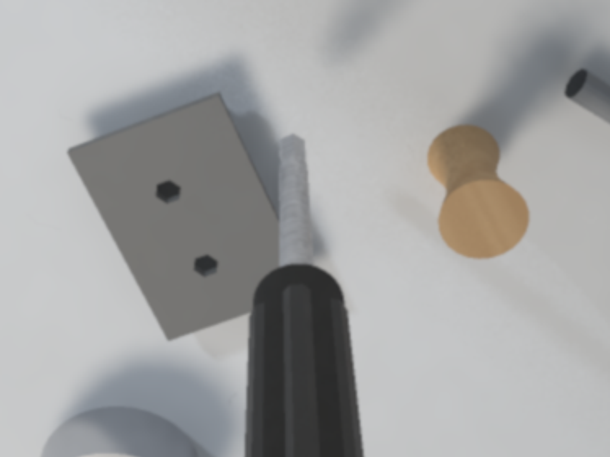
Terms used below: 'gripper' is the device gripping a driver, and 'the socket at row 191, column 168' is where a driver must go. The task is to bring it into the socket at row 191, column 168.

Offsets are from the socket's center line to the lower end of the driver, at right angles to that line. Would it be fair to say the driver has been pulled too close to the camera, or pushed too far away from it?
pulled
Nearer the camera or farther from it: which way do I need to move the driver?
Farther from it.
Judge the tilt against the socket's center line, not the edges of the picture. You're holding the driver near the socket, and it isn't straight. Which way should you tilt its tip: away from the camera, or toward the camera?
toward
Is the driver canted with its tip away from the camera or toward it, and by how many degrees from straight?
Tip away from the camera, 3°
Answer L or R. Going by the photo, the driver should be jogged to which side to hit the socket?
L
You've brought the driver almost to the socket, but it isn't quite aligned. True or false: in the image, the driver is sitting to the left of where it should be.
False
